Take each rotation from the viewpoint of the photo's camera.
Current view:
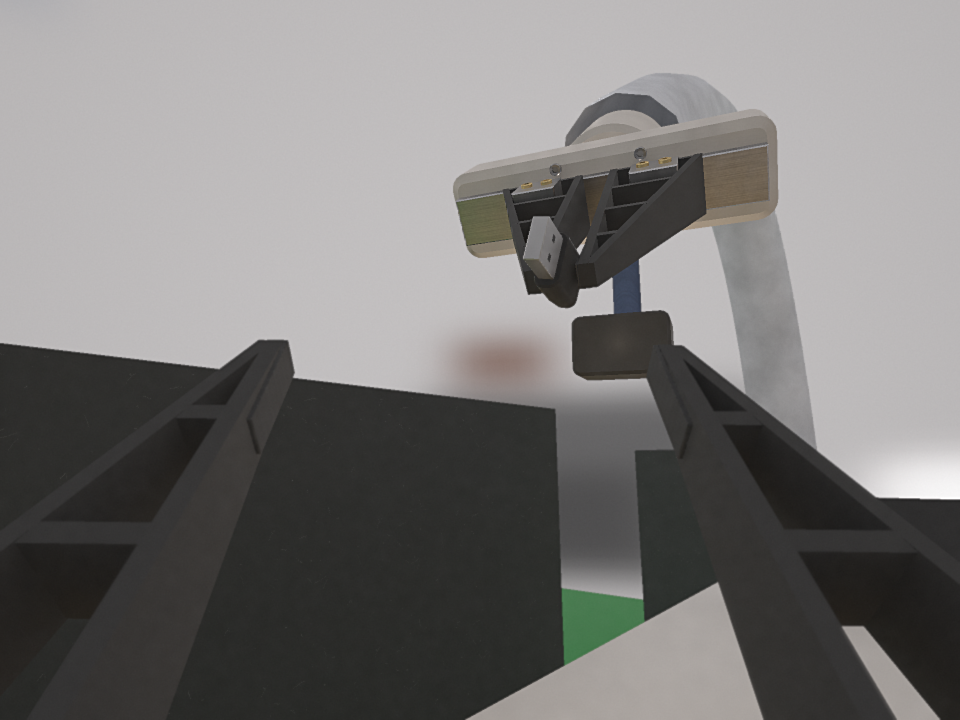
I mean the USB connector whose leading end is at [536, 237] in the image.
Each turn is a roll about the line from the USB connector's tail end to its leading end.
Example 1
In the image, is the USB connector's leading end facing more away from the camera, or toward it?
toward
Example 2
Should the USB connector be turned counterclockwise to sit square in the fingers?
yes
